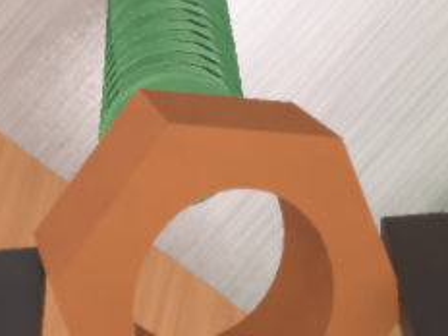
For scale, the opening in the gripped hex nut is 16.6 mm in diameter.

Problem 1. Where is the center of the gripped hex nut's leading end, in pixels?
(195, 241)

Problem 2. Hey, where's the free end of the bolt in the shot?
(174, 143)

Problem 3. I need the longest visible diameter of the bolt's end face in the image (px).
140

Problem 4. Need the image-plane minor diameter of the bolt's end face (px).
127

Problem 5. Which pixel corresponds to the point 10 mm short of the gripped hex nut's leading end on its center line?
(224, 282)

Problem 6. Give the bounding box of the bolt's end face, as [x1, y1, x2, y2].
[104, 78, 243, 207]

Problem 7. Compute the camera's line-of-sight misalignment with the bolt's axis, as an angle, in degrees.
31

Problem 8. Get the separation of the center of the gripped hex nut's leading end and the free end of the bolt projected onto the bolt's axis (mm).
17.8

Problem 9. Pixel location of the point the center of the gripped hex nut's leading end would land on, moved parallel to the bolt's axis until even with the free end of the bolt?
(188, 135)

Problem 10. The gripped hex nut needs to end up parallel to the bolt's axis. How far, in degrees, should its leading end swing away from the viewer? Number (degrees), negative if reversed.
-16

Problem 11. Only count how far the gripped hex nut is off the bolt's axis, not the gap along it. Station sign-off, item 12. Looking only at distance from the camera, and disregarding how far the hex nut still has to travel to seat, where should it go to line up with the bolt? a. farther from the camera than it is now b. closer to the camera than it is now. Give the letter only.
a

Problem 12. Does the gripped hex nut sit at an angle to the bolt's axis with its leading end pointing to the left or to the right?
left

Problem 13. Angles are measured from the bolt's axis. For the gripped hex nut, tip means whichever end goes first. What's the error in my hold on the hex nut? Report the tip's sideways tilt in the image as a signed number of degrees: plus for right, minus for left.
-12°

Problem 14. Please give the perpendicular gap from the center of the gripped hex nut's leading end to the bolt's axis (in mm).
1.7
